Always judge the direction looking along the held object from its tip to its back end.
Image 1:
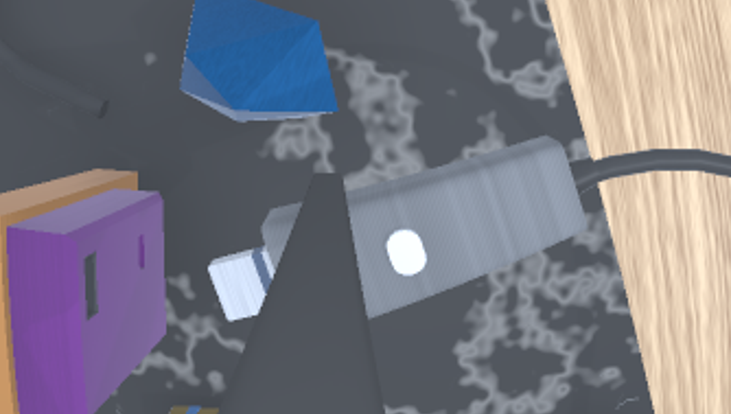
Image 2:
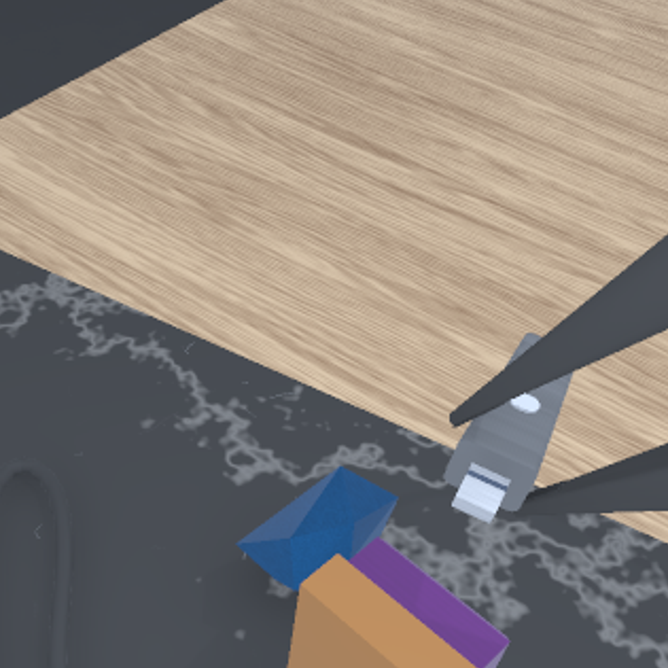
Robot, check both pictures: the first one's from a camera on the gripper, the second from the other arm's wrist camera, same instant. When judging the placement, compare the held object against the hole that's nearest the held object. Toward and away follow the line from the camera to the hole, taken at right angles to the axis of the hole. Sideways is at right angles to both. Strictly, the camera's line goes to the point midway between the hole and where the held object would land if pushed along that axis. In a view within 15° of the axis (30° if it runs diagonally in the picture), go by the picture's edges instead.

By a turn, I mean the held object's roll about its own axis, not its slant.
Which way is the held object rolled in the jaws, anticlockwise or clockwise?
Anticlockwise
